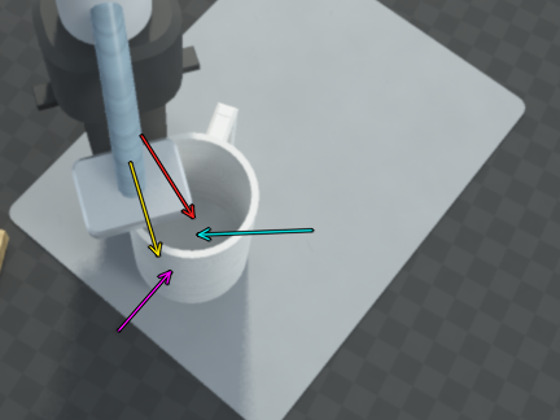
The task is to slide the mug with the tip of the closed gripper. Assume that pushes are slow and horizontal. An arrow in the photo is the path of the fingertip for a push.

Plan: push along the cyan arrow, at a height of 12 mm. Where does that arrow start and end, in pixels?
From (311, 230) to (198, 234)

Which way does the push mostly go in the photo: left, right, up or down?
left

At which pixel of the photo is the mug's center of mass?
(194, 217)

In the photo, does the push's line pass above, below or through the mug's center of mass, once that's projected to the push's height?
Through it

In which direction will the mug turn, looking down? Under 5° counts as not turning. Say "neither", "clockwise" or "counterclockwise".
neither
